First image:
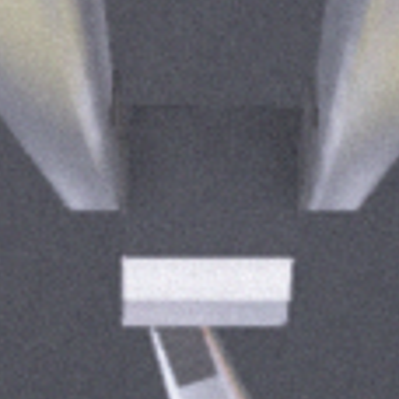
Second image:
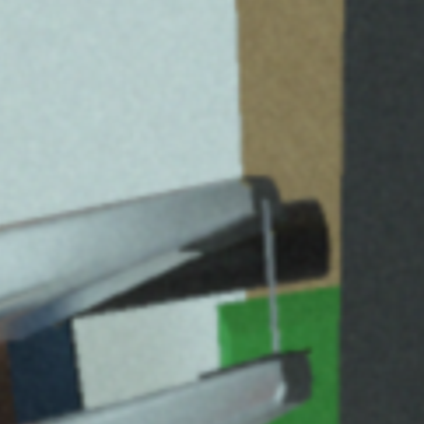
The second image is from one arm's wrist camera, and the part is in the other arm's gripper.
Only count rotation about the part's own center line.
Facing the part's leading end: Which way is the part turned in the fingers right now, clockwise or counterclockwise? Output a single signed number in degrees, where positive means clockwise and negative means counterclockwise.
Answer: 5.8
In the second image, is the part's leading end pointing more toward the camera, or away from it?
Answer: toward
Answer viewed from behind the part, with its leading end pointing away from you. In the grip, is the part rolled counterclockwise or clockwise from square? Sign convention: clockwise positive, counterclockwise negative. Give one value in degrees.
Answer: -5.8
